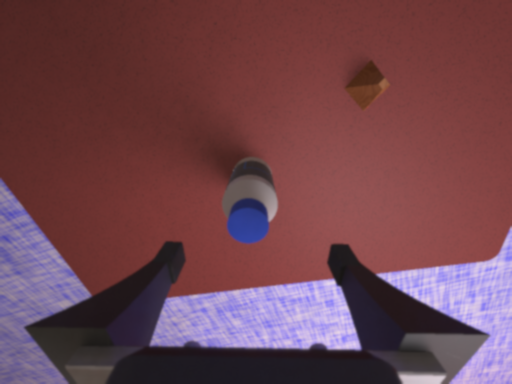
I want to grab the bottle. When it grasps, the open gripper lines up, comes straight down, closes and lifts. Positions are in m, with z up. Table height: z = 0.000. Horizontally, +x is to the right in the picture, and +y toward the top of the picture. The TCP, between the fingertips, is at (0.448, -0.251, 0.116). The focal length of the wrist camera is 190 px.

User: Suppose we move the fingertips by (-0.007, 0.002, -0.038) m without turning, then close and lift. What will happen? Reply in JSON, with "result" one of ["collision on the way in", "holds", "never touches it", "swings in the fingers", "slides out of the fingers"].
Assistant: {"result": "holds"}

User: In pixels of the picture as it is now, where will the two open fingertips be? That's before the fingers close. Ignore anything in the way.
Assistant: (192, 215) and (303, 217)

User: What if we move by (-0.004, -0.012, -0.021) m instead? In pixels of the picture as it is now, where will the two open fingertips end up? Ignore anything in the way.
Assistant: (192, 243) and (310, 245)

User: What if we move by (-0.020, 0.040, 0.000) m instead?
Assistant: (134, 189) and (302, 191)

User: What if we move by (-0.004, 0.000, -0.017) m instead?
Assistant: (188, 233) and (314, 235)

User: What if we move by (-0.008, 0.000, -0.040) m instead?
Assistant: (192, 215) and (300, 217)
